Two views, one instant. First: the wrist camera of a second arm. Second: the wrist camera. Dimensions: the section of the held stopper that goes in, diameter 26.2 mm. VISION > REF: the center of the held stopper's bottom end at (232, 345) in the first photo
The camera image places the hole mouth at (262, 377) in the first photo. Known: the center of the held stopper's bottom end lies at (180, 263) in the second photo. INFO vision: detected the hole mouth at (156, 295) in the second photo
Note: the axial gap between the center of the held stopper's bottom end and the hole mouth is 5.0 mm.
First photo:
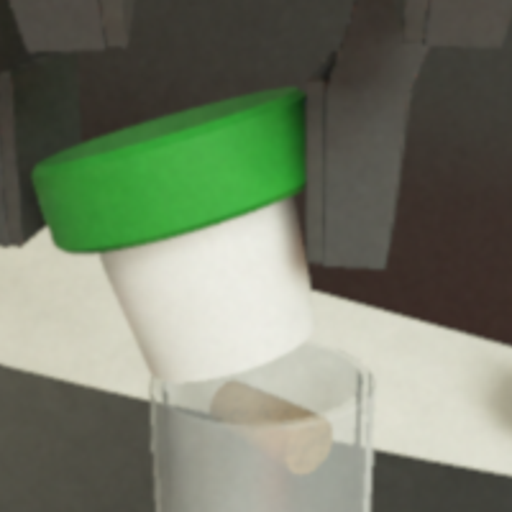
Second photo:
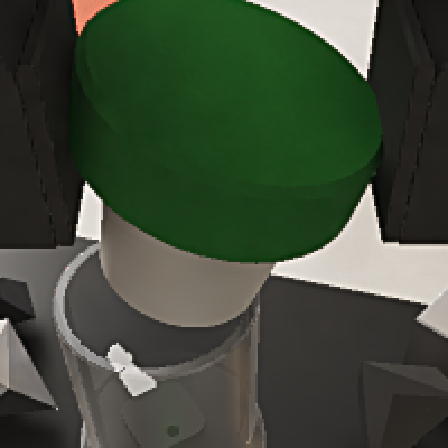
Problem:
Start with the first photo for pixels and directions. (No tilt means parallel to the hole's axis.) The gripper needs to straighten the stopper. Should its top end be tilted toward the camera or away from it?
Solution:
toward
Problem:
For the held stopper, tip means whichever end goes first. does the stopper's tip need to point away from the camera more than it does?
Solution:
yes
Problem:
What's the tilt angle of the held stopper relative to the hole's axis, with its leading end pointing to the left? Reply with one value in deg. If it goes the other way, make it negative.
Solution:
-16
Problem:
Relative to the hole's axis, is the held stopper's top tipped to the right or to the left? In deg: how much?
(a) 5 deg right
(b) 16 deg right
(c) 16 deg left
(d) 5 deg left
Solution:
c
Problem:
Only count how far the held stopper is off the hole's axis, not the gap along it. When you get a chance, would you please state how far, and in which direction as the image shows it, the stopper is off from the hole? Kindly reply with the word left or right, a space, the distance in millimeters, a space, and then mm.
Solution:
left 4.1 mm
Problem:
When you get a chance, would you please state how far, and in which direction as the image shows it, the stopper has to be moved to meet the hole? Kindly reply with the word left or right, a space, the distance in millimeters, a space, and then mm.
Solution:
right 4.1 mm
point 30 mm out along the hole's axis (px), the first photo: (262, 159)
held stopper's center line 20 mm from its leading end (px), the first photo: (189, 203)
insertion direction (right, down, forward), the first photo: [0.00, 0.97, 0.26]
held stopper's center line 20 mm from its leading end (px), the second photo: (216, 153)
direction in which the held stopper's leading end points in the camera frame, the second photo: [-0.28, 0.56, 0.78]
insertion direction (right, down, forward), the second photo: [0.00, 0.59, 0.81]
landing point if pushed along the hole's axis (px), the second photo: (182, 287)
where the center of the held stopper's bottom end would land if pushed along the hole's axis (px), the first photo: (232, 379)
